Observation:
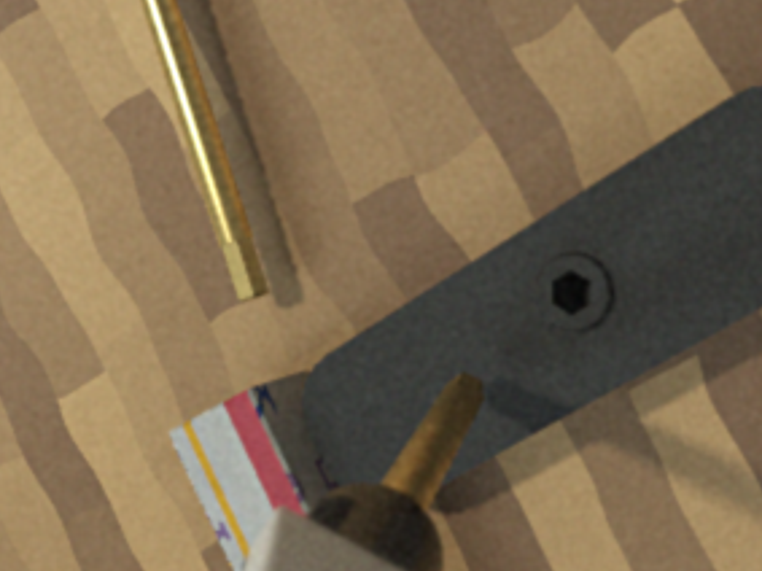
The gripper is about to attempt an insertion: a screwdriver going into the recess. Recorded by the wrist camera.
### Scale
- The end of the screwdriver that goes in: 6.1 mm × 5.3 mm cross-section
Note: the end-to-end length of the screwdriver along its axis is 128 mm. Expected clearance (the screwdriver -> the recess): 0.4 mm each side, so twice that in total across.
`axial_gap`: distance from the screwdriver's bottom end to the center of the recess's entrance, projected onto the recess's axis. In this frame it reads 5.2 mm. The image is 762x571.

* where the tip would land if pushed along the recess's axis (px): (478,385)

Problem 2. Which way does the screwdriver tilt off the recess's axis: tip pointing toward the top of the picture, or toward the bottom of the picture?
up

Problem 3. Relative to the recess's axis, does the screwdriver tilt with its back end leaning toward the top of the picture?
no
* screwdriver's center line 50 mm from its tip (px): (413,479)
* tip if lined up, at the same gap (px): (560,296)

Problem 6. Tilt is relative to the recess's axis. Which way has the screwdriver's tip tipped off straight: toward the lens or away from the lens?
Away from the lens, by 12.9°.

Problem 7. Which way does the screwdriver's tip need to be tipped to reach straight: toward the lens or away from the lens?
Toward the lens, by 12.9°.
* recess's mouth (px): (571,292)

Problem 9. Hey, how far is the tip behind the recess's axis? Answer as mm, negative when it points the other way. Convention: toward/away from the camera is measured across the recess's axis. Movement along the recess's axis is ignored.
19.2

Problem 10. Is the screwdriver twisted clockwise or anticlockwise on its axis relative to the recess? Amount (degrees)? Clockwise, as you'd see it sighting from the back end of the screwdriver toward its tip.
anticlockwise, 4.4°
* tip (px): (466,390)
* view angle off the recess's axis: 18.9°
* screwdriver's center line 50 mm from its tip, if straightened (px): (310,457)
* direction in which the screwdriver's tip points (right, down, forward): [0.21, -0.19, 0.96]
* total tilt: 15.0°
